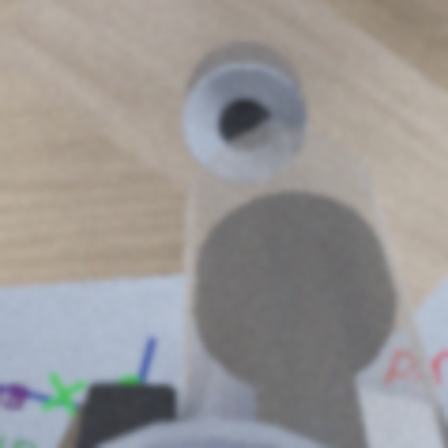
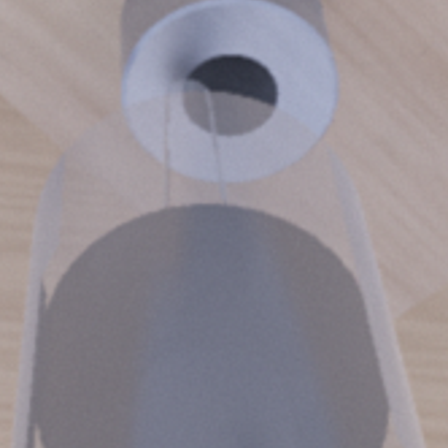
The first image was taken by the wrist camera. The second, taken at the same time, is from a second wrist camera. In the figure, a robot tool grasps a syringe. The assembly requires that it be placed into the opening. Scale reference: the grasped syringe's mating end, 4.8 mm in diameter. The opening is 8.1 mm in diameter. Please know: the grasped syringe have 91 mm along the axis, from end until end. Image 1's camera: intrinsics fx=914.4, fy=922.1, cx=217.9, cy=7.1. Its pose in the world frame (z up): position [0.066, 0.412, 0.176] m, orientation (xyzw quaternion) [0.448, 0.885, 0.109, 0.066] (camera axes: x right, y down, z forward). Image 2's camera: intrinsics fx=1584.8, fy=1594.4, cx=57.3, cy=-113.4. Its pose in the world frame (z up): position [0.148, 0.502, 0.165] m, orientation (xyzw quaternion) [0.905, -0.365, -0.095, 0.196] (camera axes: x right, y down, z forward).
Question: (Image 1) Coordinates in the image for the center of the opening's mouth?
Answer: (245, 124)

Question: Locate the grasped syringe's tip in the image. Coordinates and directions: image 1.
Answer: (271, 130)

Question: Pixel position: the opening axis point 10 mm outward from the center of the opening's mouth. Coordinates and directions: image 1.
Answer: (245, 153)

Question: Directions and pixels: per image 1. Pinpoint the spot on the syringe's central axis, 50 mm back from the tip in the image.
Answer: (305, 385)

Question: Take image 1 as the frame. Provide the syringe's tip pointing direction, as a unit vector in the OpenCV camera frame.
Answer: [-0.01, -0.34, 0.94]

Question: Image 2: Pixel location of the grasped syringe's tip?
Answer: (187, 100)

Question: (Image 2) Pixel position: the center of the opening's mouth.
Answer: (230, 95)

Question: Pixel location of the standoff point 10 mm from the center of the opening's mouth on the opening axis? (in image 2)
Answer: (238, 165)

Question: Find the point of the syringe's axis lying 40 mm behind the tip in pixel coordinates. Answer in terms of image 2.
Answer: (212, 416)

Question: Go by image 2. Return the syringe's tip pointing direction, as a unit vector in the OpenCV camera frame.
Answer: [0.04, -0.34, 0.94]

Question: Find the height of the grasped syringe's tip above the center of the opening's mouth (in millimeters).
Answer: 1.9 mm

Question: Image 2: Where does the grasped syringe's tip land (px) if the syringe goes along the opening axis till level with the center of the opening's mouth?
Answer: (186, 88)

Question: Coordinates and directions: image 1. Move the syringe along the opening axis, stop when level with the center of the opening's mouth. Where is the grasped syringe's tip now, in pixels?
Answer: (270, 125)

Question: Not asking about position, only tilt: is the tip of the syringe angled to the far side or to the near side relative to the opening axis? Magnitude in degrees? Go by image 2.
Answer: Far side, 5.5°

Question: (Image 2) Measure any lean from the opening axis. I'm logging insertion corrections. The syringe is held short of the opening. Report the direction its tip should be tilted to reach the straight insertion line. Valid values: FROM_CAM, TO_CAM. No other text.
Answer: TO_CAM

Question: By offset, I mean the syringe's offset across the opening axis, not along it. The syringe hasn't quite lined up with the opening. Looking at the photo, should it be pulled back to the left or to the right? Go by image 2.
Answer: It should be pulled back to the right.

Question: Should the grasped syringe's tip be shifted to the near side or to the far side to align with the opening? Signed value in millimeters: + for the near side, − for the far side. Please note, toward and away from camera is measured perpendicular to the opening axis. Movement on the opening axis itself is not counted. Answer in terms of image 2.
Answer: -1.1

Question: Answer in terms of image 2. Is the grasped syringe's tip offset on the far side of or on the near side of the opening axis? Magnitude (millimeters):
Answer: Near side, 1.1 mm
